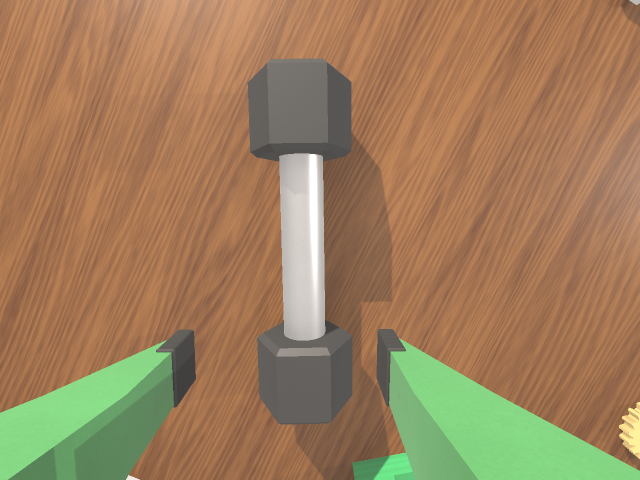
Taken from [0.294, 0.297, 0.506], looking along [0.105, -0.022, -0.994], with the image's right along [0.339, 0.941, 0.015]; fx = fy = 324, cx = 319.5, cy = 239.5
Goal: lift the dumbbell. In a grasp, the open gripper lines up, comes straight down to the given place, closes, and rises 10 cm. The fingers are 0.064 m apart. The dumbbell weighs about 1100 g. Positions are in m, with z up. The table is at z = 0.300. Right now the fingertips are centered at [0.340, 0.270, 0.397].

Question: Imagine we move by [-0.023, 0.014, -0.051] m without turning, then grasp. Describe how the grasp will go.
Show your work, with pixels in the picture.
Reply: Open fingertips: [242, 256] and [369, 256]
Their height above the table: 0.045 m
Way in: clear.
Between the pads: nothing. They close 0.009 m short of it.
Answer: The fingers miss it, and close on air.

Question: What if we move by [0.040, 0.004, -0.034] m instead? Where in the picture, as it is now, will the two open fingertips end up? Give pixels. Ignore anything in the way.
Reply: [262, 395] and [398, 395]

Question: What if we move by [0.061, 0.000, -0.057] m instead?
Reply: [276, 407] and [392, 406]
